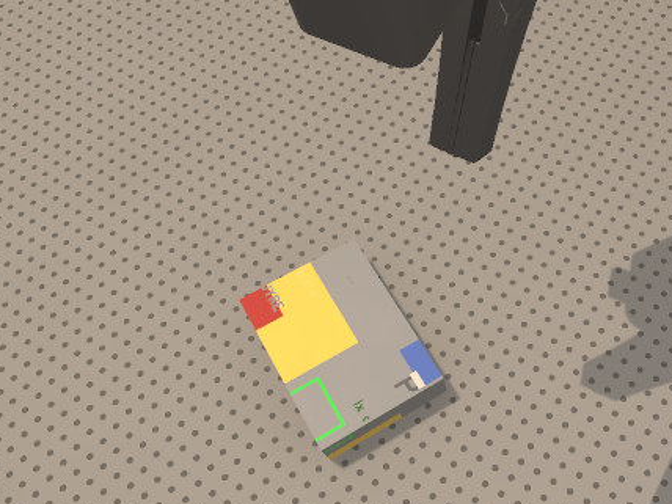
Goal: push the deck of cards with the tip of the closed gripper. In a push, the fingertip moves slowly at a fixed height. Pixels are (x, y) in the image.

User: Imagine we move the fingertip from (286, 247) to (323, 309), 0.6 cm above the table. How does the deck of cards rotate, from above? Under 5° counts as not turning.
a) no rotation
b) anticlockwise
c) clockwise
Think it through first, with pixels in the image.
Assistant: In the image, it goes mostly down.
The center of mass is at (342, 345).
The push's line passes through the center of mass.
Pushing down, through the center of mass, slides it with almost no turn.
Answer: a
